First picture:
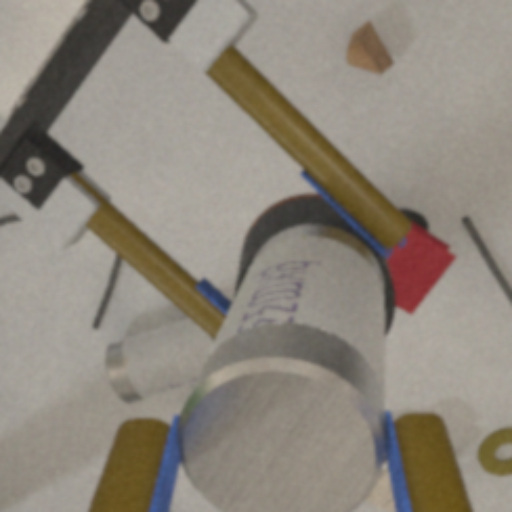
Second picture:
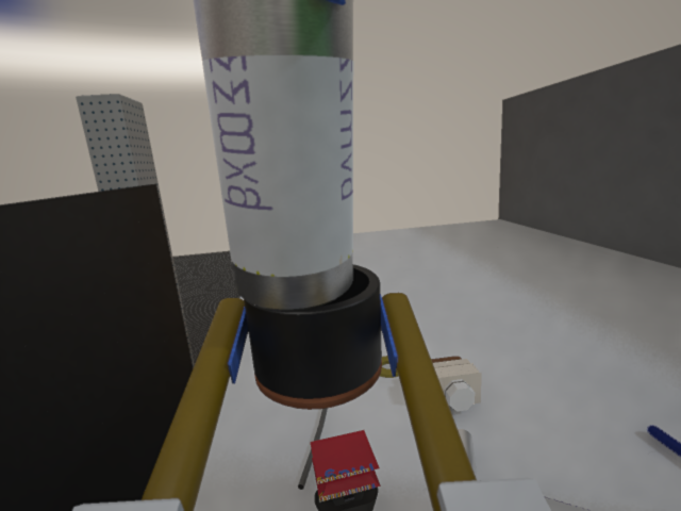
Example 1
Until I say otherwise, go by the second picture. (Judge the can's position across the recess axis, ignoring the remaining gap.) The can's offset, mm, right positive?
-6.4 mm
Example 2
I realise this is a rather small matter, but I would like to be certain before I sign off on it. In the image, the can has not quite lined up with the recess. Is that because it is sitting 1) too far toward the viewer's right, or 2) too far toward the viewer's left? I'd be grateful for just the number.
2
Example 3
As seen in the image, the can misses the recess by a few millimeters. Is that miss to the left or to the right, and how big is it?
To the left, 6.4 mm
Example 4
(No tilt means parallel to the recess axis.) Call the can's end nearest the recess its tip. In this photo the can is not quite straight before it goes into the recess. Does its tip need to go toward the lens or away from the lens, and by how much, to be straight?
Toward the lens, 7°
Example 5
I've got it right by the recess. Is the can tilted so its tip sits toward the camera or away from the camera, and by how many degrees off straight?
Tip away from the camera, 7°
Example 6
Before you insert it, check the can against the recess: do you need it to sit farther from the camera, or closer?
Farther
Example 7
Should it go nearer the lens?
No
